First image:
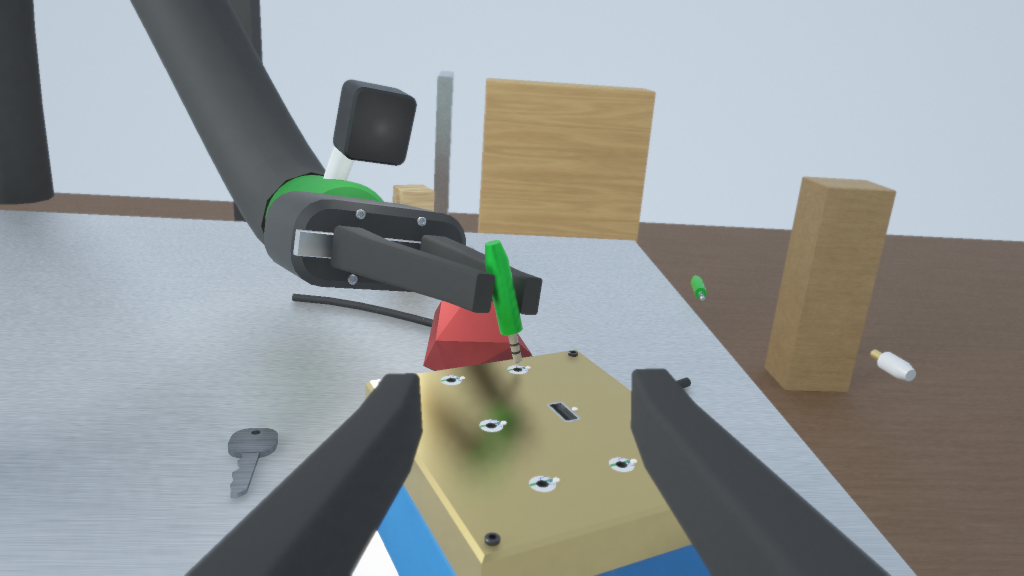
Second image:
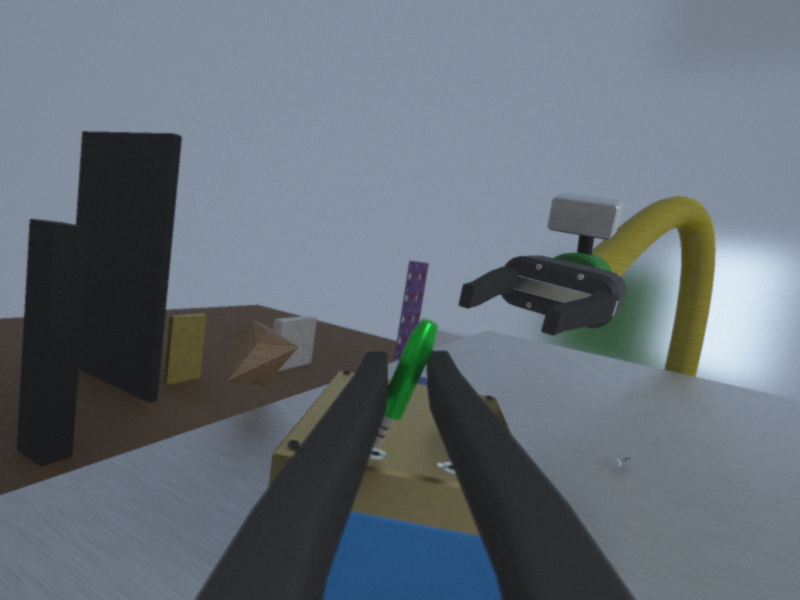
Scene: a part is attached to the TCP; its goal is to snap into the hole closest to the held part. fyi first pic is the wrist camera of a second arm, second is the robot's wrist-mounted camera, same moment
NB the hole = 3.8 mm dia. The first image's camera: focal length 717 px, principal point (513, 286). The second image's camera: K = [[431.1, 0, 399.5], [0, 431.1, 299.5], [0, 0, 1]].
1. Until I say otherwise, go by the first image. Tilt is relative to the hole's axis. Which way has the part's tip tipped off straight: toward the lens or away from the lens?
Away from the lens, by 2°.

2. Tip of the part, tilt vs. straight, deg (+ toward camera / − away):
-2°

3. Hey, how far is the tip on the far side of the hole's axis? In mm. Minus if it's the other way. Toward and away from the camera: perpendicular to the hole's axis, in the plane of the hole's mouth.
0

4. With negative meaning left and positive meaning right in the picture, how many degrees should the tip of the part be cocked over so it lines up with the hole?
-15°

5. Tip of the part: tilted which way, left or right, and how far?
15° to the right

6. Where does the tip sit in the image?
(518, 361)

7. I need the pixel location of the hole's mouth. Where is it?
(517, 369)

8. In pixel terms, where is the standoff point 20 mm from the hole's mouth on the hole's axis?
(521, 323)

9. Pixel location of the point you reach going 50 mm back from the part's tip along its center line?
(493, 244)

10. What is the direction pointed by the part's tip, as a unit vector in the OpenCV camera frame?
[0.19, 0.92, 0.34]

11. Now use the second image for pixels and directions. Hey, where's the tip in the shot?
(376, 444)

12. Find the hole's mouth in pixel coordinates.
(375, 453)

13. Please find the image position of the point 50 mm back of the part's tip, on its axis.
(429, 323)

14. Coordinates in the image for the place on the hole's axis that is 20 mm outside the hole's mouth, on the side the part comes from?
(383, 401)

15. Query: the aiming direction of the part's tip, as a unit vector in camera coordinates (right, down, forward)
[-0.37, 0.90, 0.22]

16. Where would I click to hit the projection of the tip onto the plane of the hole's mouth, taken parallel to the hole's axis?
(375, 453)

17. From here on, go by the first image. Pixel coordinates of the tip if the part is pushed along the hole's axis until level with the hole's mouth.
(517, 369)

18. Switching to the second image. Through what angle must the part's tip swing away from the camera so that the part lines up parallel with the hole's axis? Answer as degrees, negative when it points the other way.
-7
